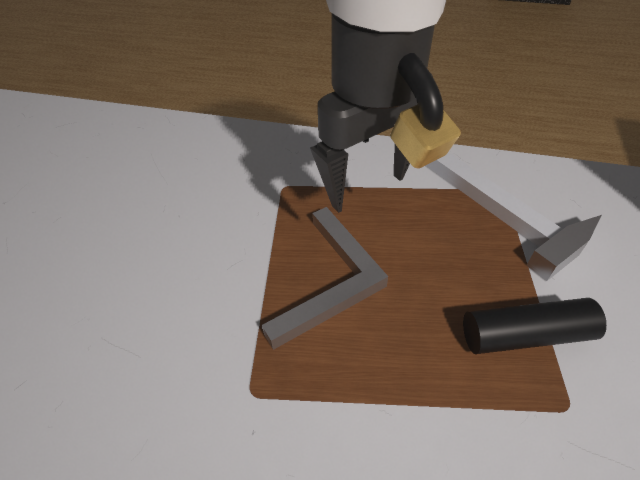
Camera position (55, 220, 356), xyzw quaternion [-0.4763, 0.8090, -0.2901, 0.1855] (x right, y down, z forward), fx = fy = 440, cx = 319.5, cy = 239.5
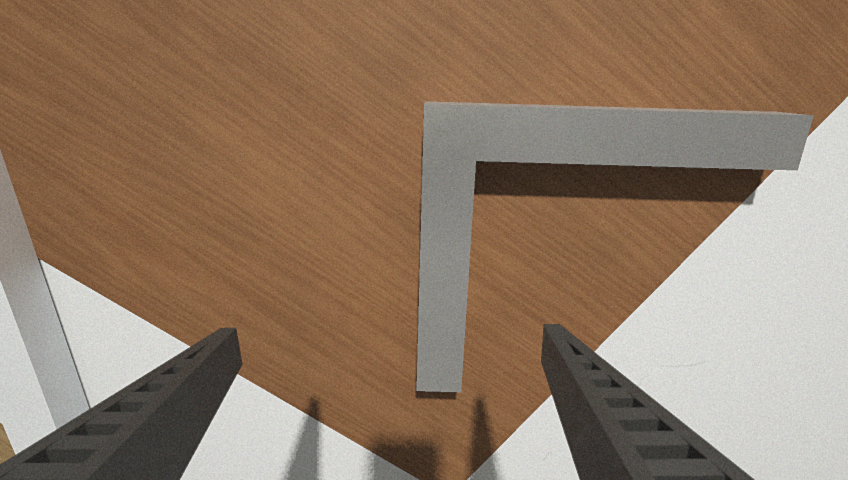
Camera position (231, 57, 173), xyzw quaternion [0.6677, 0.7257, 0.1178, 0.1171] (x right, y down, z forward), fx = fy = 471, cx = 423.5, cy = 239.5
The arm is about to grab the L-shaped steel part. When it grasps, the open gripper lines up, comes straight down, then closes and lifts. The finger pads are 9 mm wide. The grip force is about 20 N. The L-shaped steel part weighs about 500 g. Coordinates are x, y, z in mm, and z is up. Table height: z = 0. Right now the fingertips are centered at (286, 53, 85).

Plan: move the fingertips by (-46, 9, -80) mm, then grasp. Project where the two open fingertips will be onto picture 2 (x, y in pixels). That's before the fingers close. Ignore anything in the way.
(348, 108) and (537, 104)

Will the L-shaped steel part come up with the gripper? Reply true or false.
false

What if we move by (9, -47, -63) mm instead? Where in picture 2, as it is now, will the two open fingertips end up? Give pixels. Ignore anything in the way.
(176, 260) and (362, 257)

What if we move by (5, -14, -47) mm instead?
(251, 275) and (459, 273)
